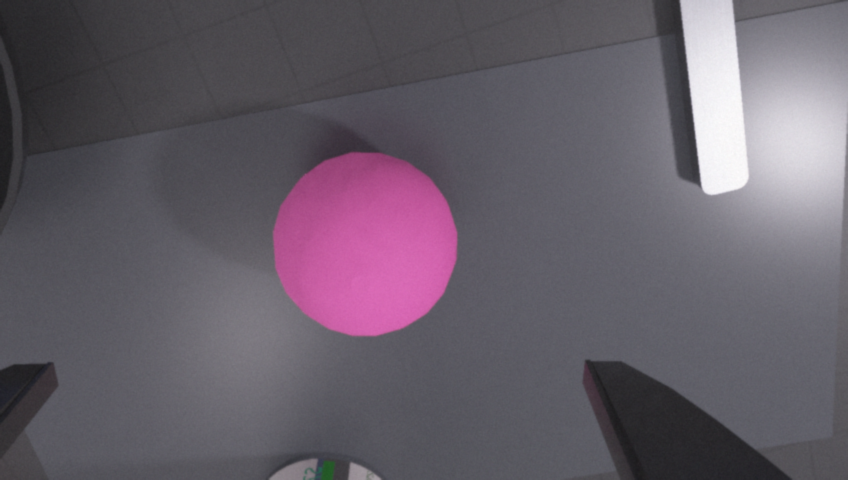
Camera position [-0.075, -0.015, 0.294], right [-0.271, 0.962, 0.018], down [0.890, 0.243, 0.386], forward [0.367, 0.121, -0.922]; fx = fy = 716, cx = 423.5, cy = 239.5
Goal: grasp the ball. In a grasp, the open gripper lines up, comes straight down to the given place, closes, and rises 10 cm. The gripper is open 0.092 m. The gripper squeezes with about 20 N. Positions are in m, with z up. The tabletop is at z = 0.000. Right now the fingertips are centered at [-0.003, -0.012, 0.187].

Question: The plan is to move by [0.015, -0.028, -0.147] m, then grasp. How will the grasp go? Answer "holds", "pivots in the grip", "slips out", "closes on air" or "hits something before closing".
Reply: hits something before closing
